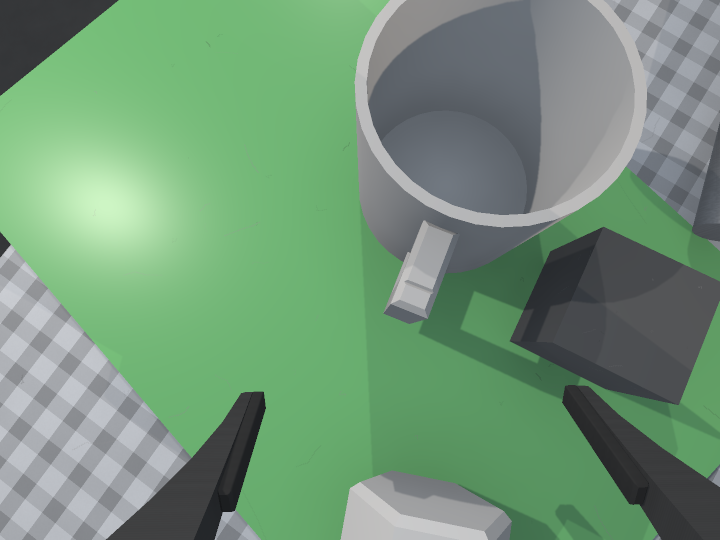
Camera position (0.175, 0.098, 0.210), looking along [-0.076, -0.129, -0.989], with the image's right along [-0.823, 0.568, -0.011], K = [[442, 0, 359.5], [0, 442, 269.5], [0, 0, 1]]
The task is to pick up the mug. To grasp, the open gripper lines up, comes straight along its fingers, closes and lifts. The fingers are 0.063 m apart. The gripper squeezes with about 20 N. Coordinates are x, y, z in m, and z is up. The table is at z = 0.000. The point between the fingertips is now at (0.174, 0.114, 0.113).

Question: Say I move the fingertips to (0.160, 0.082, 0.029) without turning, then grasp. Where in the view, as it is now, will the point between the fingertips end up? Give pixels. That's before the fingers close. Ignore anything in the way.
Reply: (372, 283)

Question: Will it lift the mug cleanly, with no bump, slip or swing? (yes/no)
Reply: yes
